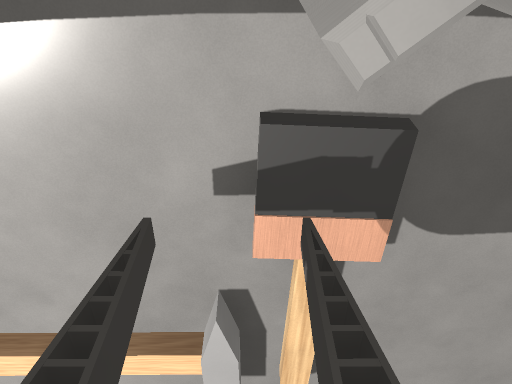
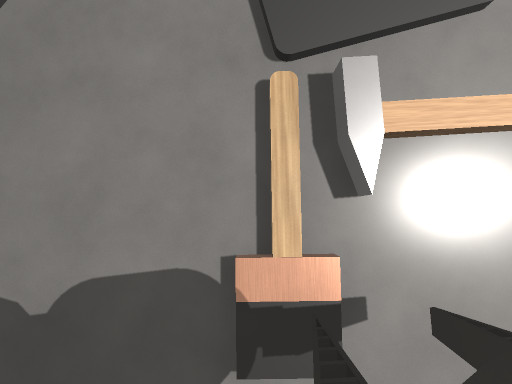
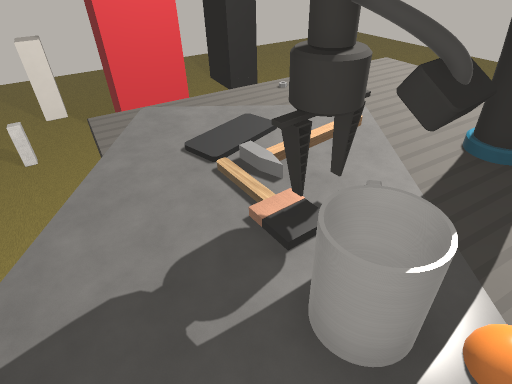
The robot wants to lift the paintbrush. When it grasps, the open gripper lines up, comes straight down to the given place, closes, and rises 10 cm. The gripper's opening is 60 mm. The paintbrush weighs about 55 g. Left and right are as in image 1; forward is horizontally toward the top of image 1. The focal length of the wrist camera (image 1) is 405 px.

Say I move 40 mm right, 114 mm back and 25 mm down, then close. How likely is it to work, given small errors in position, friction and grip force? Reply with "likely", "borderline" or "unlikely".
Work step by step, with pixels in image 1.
Open fingertips: [254, 349] and [351, 349]
Their height above the table: 8 mm
Way in: clear.
The fingers overlap it by 4 mm from their tips.
Width at the pads: 17 mm
Once gripped, the pads press on it head-on.
Weight: about 55 g
Center of mass: [315, 247], 81 mm horizontally from the middle of where it's gripped
The pads can hold that.
Answer: likely

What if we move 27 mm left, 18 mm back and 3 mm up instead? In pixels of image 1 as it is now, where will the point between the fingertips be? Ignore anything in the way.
[165, 270]

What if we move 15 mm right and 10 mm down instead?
[263, 215]

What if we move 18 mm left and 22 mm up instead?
[173, 271]

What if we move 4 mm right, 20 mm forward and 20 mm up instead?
[235, 224]

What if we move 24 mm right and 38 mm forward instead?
[290, 148]
